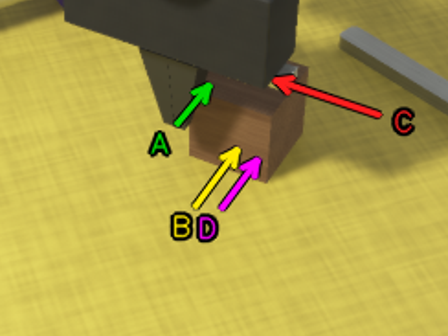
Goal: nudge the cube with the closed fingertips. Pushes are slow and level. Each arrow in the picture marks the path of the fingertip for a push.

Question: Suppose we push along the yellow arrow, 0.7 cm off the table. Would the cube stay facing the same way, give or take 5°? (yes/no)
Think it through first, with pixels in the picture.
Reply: The push goes from (195, 206) to (236, 150).
In the picture, it goes mostly up.
The center of mass is at (248, 111). Projected to the push's height, it's at (246, 135).
The push's line passes through the center of mass.
Pushing up, through the center of mass, slides it with almost no turn.
Answer: yes
